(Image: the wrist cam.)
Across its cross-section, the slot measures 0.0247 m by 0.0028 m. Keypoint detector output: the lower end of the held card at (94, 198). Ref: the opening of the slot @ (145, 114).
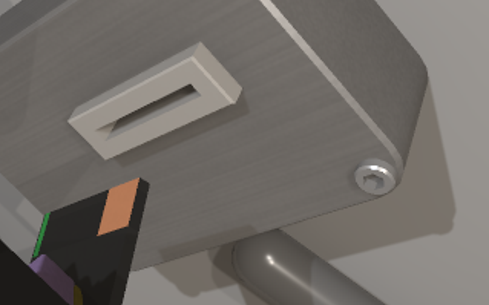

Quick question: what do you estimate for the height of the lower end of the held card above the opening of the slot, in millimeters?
21

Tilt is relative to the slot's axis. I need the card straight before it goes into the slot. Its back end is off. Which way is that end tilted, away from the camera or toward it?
Away from the camera.

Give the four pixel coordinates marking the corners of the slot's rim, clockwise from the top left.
(94, 130), (190, 83), (201, 95), (104, 141)

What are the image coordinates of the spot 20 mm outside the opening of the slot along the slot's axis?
(97, 196)

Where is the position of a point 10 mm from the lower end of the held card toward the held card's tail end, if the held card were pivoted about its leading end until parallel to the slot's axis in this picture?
(67, 246)

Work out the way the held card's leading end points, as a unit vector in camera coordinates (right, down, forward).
[0.24, -0.80, 0.55]

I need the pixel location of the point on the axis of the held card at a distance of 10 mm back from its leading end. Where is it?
(79, 256)

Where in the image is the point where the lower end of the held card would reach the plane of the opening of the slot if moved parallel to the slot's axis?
(143, 113)

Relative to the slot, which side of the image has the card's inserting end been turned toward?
Left

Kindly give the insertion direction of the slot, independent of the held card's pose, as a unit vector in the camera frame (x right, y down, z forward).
[0.41, -0.63, 0.66]

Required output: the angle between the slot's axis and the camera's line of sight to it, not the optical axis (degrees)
48.2

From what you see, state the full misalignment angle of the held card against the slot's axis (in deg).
15.3
